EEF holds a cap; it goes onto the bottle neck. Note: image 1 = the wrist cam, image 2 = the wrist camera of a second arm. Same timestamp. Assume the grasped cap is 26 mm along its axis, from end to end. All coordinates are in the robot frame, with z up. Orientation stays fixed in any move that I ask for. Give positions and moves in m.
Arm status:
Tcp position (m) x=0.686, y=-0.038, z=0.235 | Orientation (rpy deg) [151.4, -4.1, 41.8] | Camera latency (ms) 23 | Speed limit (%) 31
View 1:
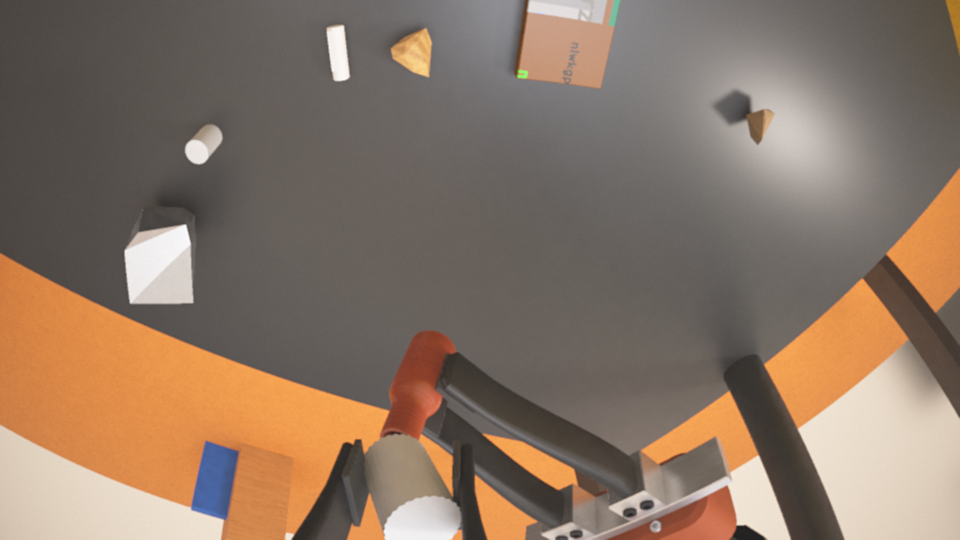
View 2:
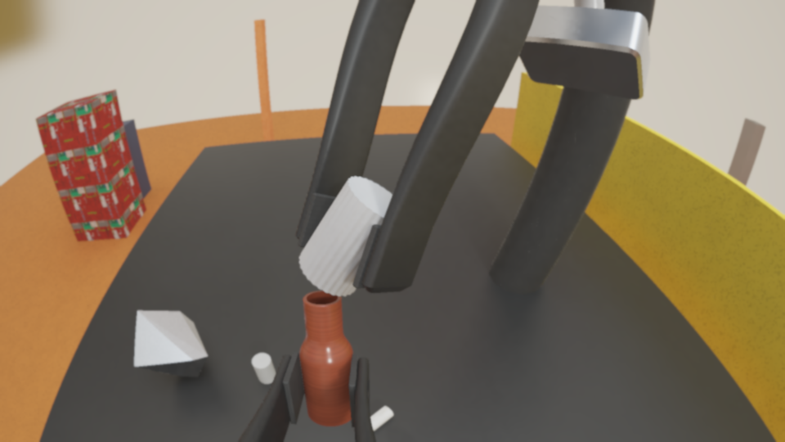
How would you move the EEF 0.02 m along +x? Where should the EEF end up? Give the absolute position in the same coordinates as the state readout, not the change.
x=0.706, y=-0.038, z=0.235
